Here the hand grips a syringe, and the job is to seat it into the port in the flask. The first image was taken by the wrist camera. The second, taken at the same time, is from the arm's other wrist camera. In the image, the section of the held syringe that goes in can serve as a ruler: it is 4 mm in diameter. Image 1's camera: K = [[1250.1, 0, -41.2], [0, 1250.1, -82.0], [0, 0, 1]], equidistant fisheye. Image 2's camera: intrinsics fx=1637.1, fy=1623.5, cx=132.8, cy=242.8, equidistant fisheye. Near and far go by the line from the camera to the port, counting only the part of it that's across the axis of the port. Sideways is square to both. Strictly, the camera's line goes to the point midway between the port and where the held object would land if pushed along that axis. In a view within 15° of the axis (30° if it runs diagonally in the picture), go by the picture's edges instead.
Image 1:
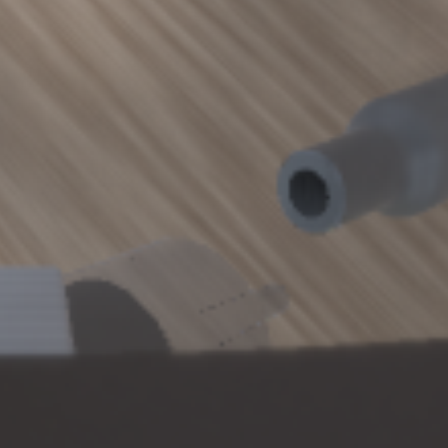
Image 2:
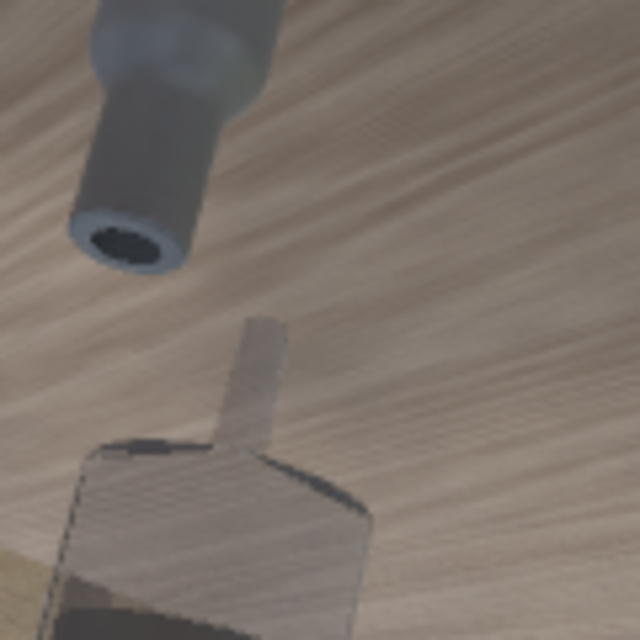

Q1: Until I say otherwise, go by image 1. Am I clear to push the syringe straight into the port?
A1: No. Shift the syringe 8.5 mm up in the image and 6.8 mm towards the camera. Then guide it straight in.
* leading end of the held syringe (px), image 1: x=277, y=297
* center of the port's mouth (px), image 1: x=308, y=193
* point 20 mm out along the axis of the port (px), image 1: x=174, y=245
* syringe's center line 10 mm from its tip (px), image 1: x=212, y=327
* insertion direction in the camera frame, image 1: [0.79, -0.08, 0.61]
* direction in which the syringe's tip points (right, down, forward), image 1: [0.79, -0.08, 0.61]
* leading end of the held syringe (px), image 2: x=266, y=326
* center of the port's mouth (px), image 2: x=126, y=246
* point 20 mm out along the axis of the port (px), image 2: x=54, y=510
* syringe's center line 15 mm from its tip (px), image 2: x=220, y=525
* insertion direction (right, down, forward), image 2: [0.23, -0.87, 0.44]
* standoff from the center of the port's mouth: 3.0 mm
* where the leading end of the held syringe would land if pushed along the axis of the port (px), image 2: x=275, y=289
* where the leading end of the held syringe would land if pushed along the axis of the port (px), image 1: x=294, y=289
